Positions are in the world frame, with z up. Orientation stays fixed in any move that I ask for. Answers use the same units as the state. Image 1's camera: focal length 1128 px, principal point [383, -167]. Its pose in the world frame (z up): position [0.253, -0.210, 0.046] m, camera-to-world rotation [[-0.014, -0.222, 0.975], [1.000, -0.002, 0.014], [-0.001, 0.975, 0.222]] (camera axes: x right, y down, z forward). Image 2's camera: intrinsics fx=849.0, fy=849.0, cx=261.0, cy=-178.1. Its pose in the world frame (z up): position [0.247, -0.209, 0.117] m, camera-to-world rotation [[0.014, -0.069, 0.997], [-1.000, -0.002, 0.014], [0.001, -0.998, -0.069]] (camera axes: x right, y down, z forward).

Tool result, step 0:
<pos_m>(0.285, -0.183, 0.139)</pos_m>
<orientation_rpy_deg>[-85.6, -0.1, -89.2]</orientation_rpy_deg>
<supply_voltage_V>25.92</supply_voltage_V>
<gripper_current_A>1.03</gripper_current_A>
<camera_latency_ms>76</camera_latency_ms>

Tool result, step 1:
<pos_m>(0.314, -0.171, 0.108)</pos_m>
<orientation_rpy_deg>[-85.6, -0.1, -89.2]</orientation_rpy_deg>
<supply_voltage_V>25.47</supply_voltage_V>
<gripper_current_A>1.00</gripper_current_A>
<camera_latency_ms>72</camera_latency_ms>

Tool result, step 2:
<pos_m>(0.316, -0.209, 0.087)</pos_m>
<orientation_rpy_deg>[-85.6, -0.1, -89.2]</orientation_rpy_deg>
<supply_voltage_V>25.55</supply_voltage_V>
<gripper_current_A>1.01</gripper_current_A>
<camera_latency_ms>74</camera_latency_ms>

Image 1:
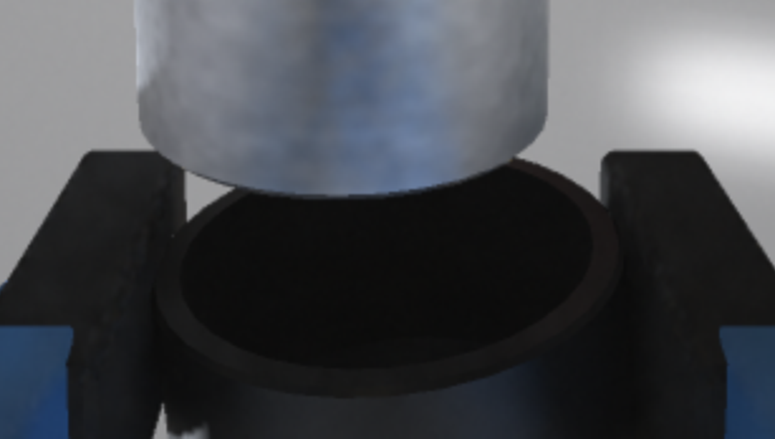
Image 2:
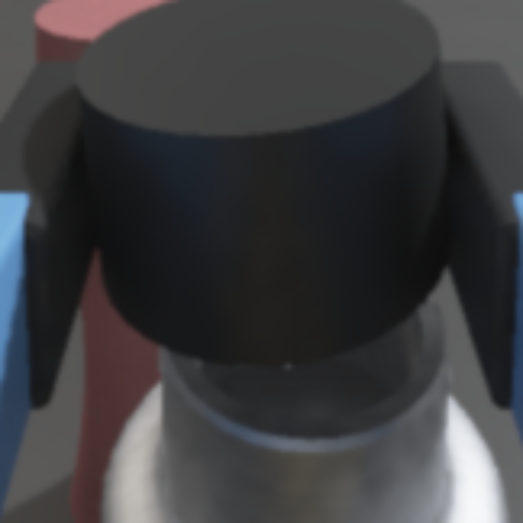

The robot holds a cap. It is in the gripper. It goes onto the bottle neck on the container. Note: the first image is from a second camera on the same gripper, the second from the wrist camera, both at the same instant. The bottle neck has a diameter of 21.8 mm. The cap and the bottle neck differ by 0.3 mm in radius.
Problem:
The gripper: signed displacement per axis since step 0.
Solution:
(0.031, -0.026, -0.052)
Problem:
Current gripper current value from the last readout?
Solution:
1.01 A
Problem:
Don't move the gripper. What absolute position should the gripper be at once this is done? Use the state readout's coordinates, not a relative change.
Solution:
(0.316, -0.209, 0.087)
